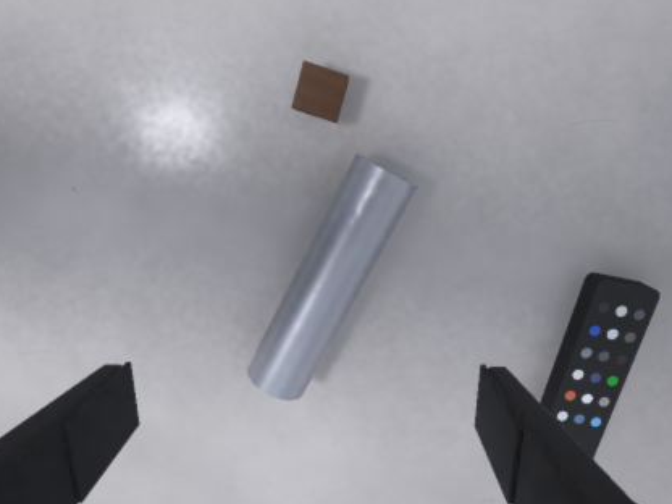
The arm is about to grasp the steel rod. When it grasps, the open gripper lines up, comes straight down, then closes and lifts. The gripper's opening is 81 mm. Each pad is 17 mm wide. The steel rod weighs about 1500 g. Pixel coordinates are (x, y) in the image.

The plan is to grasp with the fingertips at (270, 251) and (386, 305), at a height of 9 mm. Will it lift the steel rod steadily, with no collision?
Yes
